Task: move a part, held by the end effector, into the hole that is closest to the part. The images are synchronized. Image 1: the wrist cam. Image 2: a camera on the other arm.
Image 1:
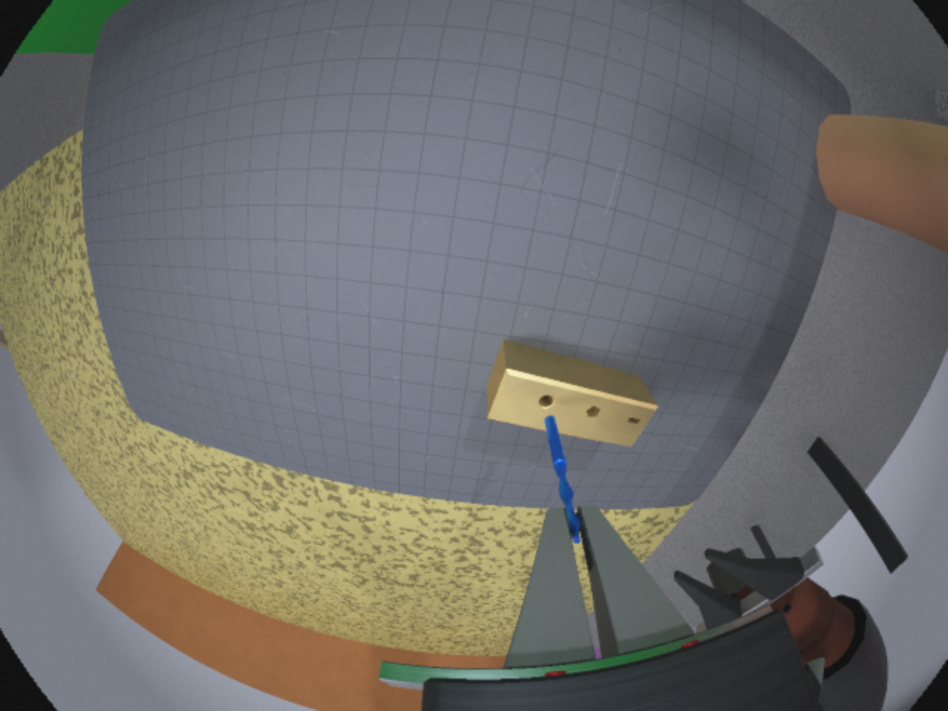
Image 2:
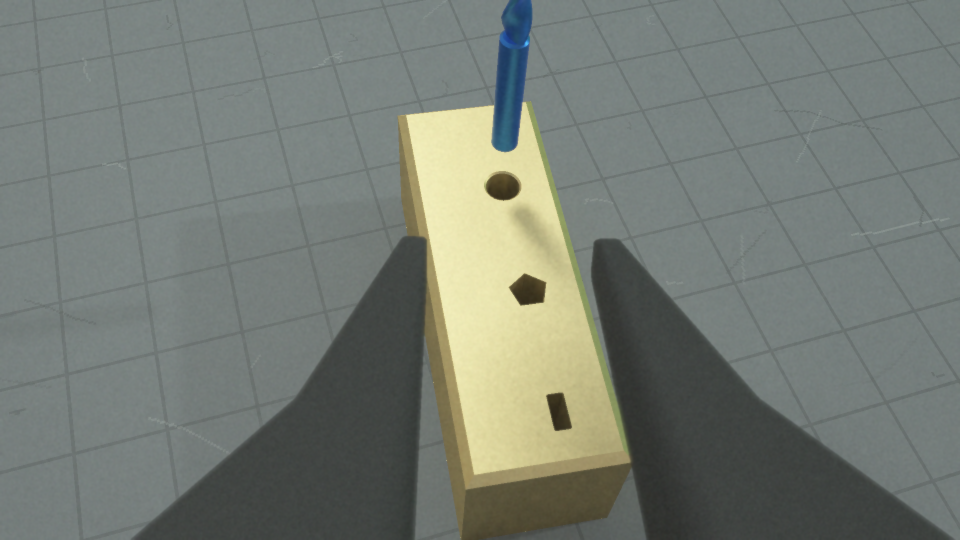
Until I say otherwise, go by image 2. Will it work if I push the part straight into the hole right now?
Yes. It's lined up and straight, so guide it straight in.
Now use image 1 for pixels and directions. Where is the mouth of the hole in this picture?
(546, 401)
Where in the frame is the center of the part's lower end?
(549, 419)
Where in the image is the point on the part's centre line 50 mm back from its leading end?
(567, 499)
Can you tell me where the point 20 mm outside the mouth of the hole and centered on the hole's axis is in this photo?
(552, 426)
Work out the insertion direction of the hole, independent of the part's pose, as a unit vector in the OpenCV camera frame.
[0.00, -0.48, 0.88]
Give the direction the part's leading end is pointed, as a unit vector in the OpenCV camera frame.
[0.00, -0.48, 0.88]
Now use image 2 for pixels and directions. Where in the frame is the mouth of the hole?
(502, 185)
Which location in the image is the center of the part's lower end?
(504, 143)
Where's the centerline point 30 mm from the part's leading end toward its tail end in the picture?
(514, 40)
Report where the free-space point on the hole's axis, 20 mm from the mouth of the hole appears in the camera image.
(508, 127)
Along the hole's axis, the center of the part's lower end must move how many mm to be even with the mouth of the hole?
14 mm
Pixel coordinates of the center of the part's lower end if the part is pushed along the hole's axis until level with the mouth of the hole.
(500, 184)
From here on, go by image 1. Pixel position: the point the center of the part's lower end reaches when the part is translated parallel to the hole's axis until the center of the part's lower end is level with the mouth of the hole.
(545, 402)
